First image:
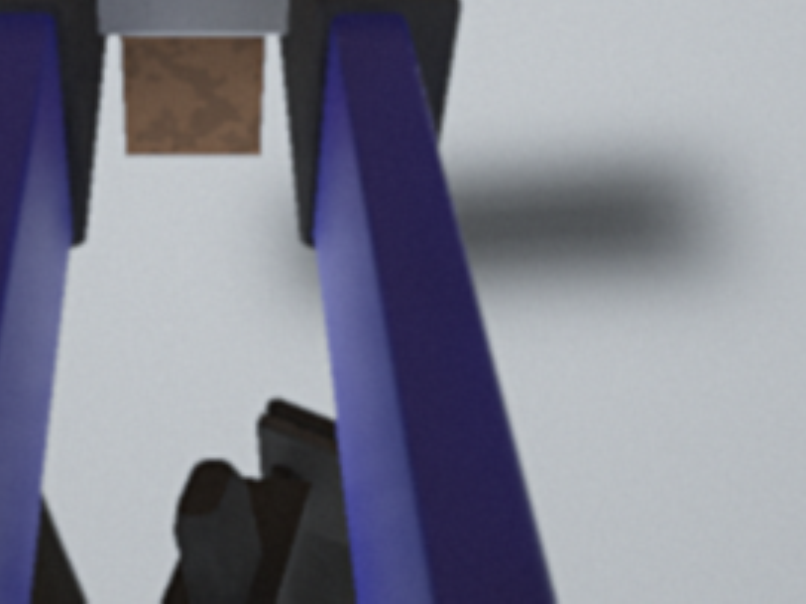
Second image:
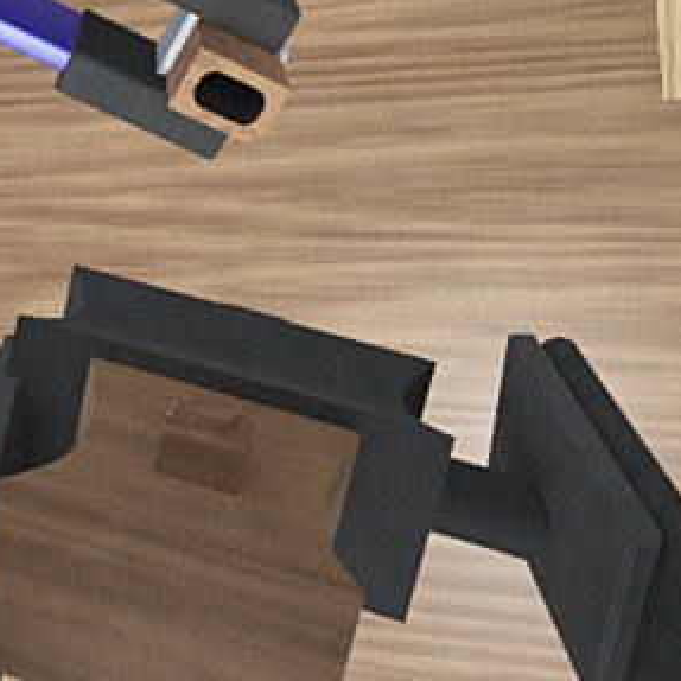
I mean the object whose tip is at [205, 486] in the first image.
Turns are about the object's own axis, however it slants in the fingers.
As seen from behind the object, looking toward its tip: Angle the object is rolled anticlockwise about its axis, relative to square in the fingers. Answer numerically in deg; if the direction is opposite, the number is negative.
-12
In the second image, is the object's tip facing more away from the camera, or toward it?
away
